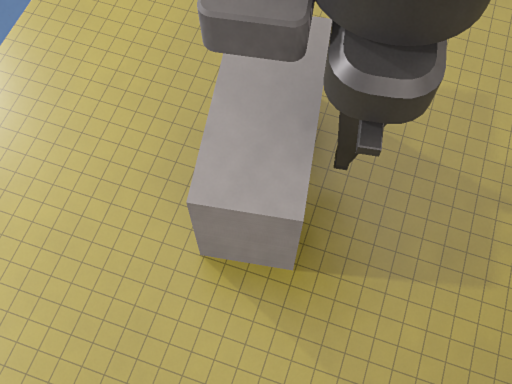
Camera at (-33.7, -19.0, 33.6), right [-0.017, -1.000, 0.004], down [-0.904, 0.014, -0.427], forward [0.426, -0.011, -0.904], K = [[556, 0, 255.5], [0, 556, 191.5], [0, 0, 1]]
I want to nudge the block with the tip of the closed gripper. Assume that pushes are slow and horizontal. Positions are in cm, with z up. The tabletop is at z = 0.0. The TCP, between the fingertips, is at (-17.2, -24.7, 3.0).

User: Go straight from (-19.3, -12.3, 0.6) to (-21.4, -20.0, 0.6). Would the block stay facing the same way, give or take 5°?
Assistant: No
